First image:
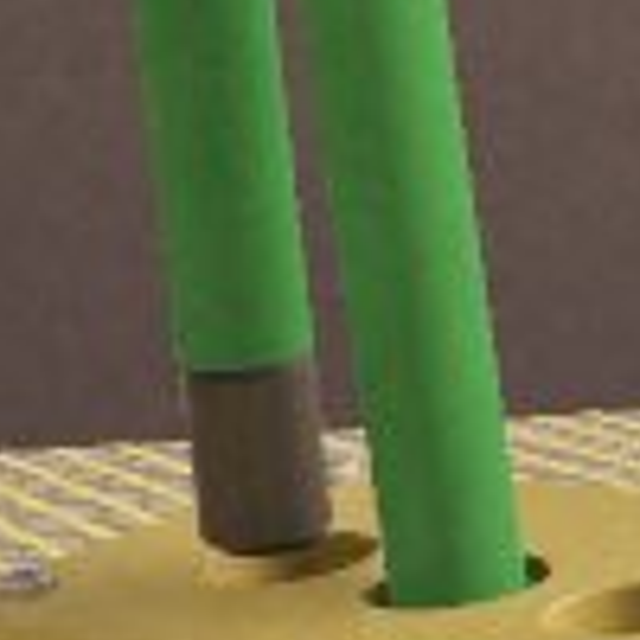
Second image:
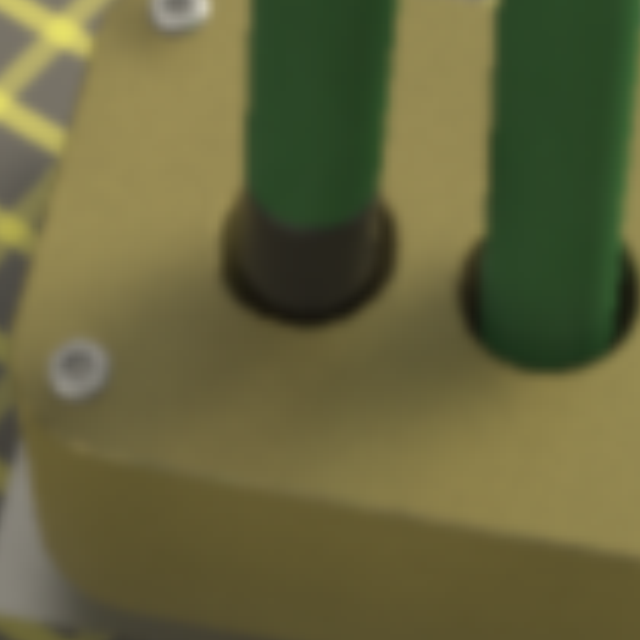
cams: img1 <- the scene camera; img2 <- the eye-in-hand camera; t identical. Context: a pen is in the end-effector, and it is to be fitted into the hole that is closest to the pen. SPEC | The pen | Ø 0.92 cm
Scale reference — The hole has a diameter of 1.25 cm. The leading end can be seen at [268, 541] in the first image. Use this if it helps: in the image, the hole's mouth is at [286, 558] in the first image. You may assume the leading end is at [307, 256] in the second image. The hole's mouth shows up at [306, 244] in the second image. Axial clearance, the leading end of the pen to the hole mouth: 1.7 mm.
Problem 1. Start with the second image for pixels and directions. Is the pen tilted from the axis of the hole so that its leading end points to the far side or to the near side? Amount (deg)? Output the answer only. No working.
0 deg
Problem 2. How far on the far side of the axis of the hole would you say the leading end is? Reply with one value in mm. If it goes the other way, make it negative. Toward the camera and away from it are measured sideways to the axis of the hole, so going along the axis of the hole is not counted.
-1.8
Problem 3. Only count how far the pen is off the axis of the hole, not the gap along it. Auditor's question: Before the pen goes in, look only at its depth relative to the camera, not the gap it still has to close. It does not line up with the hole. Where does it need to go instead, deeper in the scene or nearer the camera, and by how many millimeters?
Deeper in the scene, 1.8 mm
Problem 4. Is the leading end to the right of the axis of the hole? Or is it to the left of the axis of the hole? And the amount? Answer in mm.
0.0 mm
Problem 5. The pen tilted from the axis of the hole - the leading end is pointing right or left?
left
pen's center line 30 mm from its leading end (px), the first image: [217, 115]
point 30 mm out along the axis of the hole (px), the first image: [220, 134]
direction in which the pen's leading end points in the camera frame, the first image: [0.09, 0.96, 0.25]
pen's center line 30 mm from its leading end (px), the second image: [321, 41]
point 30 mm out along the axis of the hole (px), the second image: [300, 30]
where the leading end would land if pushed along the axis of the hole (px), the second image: [307, 268]
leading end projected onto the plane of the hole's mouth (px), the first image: [272, 565]
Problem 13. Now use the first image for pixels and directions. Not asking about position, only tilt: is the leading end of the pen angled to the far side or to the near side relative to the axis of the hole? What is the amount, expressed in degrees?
far side, 1 deg
